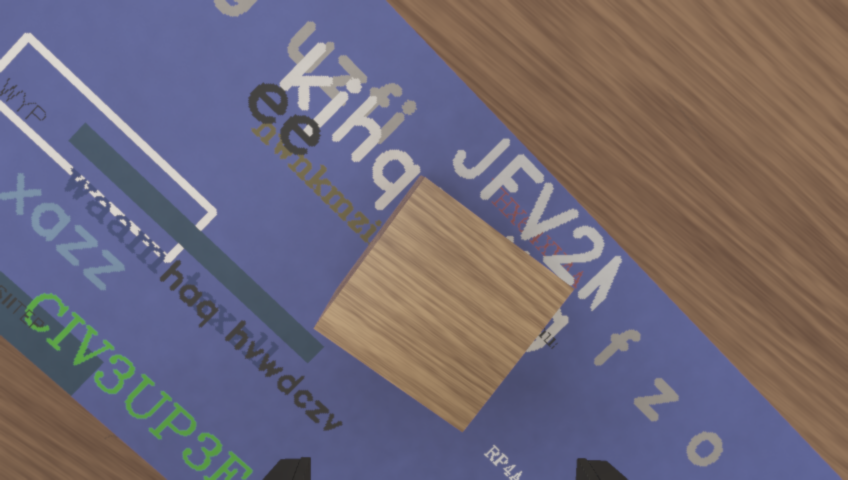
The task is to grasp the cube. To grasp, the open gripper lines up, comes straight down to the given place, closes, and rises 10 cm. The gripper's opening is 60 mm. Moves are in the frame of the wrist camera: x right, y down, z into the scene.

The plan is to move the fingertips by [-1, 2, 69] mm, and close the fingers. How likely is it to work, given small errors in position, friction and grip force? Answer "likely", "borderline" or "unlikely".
unlikely
